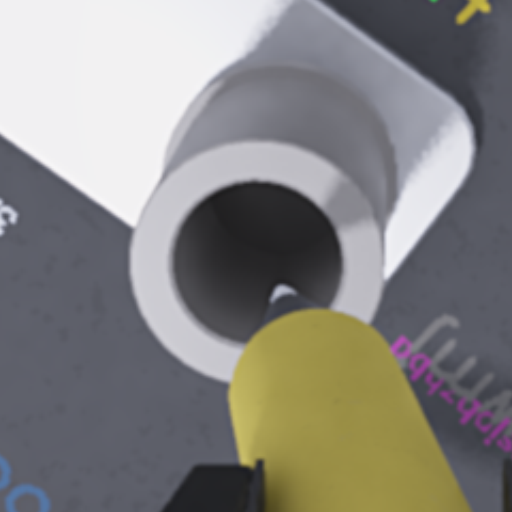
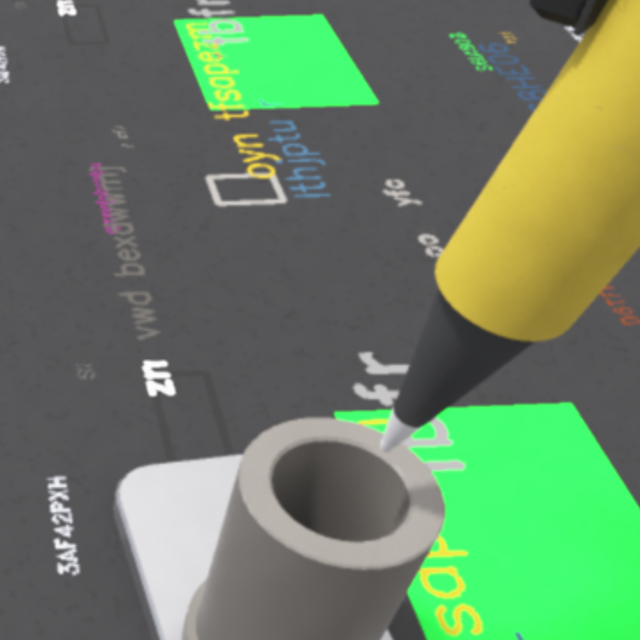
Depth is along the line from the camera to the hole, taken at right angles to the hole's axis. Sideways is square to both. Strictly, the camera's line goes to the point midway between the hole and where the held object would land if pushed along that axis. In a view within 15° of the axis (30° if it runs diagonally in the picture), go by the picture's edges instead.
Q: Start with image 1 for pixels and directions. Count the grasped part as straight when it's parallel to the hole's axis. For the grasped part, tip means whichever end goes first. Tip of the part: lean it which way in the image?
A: Right

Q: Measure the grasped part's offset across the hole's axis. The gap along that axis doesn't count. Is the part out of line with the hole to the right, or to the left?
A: right

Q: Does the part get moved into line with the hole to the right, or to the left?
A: left

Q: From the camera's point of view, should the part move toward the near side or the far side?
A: Toward the far side.

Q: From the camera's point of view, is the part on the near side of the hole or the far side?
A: The near side.
